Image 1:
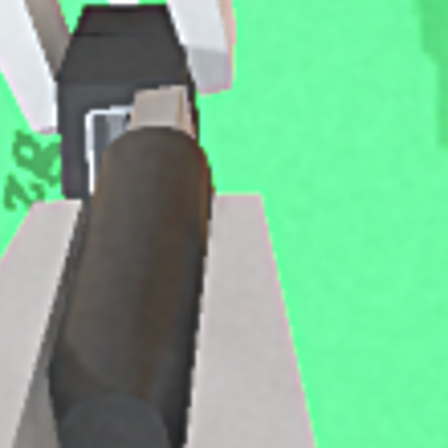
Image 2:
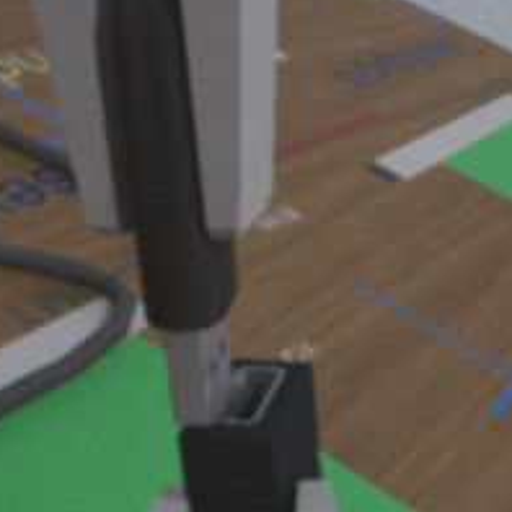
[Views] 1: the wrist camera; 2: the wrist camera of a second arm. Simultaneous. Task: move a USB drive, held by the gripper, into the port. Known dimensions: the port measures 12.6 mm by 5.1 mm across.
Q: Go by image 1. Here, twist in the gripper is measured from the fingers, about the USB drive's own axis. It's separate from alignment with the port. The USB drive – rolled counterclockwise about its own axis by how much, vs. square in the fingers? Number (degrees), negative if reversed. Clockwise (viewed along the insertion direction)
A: 7
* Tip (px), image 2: [204, 401]
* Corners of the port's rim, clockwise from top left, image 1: [90, 114], [147, 111], [154, 242], [98, 245]
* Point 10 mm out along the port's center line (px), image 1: [112, 225]
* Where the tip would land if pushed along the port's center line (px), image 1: [172, 148]

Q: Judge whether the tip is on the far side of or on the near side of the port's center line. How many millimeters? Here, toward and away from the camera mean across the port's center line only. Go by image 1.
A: Near side, 3.7 mm

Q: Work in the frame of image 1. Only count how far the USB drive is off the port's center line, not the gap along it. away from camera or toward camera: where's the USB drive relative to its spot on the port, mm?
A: toward camera, 3.7 mm
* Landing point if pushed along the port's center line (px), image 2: [204, 403]
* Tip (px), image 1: [171, 149]
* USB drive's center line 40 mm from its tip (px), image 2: [166, 61]
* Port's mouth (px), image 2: [247, 394]

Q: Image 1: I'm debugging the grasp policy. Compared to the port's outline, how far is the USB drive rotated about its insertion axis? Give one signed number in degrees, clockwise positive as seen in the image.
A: -7°

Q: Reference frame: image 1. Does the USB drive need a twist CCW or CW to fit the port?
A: It needs a 7° twist CW.
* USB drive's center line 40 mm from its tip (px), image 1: [134, 379]
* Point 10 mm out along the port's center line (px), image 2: [239, 317]
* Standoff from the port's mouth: 0.3 mm
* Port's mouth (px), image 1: [122, 178]

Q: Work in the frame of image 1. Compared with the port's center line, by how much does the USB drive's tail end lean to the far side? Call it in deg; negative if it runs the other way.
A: 1

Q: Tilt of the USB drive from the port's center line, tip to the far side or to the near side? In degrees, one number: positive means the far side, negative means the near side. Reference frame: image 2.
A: -1
